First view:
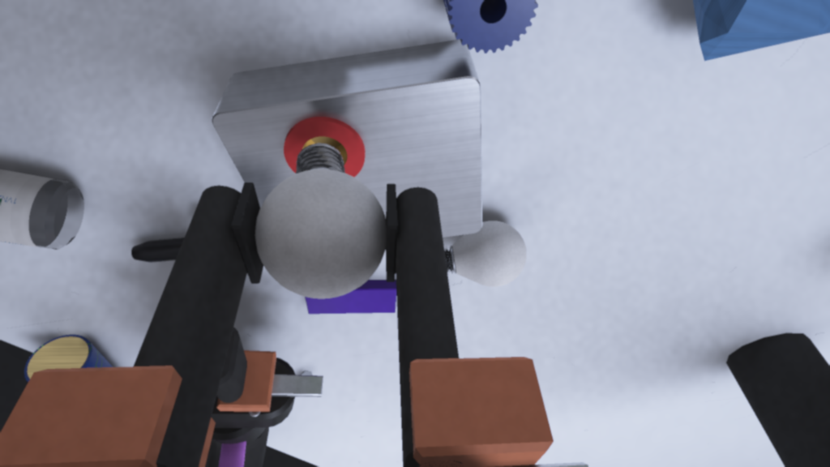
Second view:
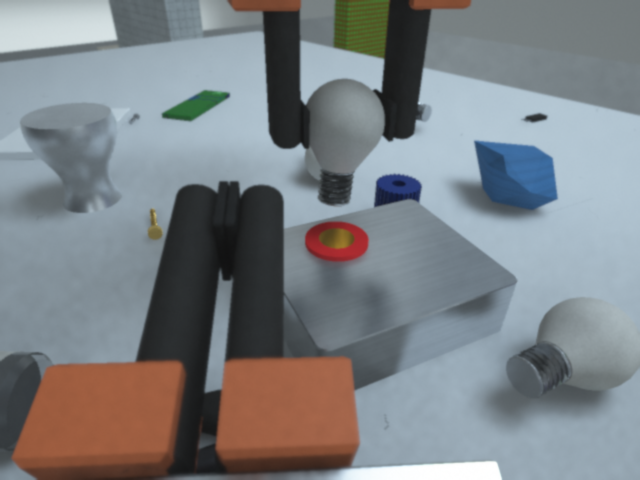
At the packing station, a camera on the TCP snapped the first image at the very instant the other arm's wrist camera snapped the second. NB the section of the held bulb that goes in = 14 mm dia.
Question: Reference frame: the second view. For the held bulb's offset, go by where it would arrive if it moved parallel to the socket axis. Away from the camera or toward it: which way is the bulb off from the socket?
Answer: away
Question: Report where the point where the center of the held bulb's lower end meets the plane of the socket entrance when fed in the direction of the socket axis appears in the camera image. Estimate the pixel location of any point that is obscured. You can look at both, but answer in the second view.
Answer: (332, 228)
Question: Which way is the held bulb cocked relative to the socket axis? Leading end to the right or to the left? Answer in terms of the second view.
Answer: Left
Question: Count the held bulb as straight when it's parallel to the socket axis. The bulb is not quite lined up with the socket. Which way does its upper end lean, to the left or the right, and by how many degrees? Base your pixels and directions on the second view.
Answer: To the right, 5°
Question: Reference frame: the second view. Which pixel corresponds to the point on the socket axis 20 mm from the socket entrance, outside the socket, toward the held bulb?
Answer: (338, 195)
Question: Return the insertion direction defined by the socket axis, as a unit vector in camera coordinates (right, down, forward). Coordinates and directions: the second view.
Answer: [-0.02, 0.84, 0.55]
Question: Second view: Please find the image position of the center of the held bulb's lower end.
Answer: (333, 200)
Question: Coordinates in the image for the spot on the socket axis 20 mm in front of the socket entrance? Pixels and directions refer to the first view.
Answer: (319, 196)
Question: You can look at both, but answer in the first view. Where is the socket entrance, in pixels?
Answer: (324, 155)
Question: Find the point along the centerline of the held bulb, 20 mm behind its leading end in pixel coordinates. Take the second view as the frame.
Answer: (339, 152)
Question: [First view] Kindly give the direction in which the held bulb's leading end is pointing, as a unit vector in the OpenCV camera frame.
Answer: [-0.18, -0.65, 0.73]
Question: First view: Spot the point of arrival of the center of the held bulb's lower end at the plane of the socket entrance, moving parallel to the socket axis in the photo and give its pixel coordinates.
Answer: (324, 135)
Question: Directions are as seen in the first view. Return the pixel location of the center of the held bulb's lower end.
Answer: (320, 162)
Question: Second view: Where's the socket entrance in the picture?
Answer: (336, 238)
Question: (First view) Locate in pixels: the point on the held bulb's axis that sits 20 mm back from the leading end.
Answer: (322, 203)
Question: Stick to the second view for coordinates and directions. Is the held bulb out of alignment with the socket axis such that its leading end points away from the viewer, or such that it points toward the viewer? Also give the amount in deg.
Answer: 8° toward
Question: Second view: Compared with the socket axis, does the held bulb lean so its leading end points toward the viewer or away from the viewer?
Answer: Toward
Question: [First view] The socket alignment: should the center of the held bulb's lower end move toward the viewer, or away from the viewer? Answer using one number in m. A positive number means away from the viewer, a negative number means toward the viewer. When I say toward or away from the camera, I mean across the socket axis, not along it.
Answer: 0.0076
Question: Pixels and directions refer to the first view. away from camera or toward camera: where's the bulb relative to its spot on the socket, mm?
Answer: toward camera, 7.6 mm
